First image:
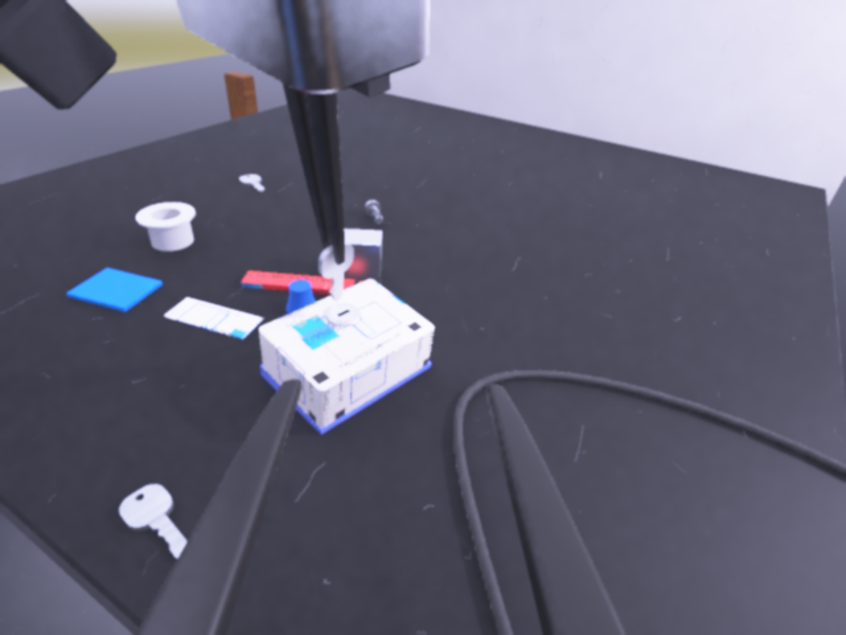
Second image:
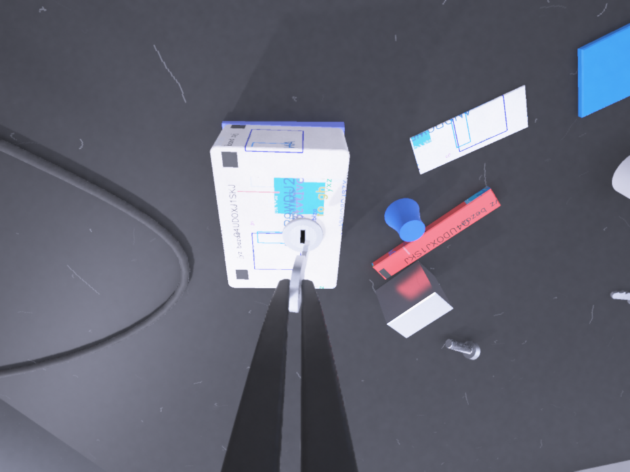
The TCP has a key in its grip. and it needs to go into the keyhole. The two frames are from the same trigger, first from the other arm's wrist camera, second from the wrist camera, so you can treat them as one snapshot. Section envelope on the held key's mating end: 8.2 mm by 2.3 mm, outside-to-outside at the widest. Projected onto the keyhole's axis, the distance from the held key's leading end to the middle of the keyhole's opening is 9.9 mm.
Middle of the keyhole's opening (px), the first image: [343, 313]
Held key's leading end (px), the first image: [336, 300]
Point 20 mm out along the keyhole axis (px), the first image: [344, 286]
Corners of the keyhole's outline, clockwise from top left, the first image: [336, 314], [347, 309], [350, 311], [339, 317]
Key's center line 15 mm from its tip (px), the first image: [336, 282]
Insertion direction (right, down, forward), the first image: [-0.12, 0.76, 0.64]
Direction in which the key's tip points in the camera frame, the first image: [-0.13, 0.64, 0.76]
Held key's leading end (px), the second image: [308, 242]
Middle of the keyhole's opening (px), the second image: [302, 236]
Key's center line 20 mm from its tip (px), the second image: [302, 265]
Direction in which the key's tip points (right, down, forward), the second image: [0.11, -0.48, 0.87]
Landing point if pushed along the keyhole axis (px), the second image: [308, 231]
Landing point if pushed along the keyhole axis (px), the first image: [335, 313]
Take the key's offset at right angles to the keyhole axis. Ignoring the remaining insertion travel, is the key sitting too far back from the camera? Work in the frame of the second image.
No.
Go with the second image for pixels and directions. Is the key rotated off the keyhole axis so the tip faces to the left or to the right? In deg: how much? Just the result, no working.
8° right
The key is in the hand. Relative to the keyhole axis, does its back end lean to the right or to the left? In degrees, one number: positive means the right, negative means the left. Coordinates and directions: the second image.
-8
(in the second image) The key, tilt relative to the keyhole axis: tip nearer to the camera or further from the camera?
Further
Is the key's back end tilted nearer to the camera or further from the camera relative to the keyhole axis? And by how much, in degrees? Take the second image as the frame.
6° nearer
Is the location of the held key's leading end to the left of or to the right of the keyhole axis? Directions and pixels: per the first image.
Left
